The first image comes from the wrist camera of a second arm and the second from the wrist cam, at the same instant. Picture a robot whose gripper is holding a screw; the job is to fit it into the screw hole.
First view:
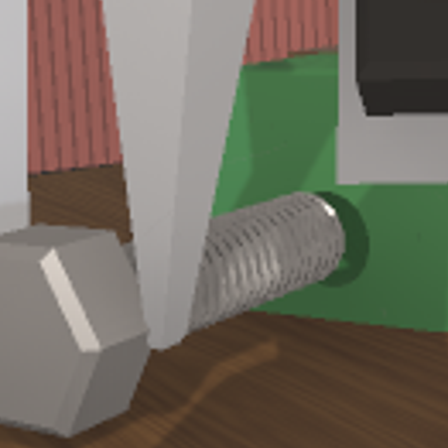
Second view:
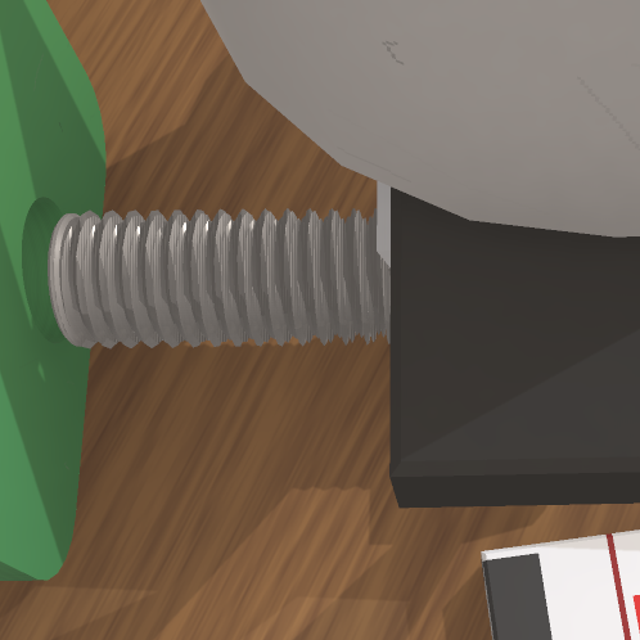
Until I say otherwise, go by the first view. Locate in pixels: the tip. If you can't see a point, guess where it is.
(309, 235)

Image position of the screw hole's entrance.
(328, 239)

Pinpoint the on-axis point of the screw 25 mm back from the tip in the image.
(235, 261)

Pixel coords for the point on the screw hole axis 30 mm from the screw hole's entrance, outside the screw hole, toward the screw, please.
(242, 270)

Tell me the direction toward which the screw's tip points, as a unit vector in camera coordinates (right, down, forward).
[0.51, -0.09, 0.86]

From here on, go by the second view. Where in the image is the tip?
(71, 280)

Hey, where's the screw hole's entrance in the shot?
(51, 271)

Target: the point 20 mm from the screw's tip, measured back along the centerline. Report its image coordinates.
(208, 278)

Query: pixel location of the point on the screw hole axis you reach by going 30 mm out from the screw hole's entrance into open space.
(253, 266)

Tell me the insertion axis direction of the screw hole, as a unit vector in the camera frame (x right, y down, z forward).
[-1.00, 0.02, 0.02]

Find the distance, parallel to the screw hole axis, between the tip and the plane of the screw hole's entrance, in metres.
0.0038 m

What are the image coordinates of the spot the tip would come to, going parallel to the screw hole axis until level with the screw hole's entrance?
(46, 281)

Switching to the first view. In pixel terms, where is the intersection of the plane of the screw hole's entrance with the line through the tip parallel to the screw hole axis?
(319, 232)

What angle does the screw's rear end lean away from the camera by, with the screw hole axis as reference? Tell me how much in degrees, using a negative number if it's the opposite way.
1

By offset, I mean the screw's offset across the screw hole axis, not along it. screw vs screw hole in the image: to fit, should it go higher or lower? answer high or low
low

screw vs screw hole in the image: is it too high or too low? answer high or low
high

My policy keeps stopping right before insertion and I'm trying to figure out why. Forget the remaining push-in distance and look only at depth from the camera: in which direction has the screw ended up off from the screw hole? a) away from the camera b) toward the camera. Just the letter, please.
a

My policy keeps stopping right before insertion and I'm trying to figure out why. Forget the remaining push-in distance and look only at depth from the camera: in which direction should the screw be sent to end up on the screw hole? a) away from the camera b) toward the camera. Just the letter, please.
b
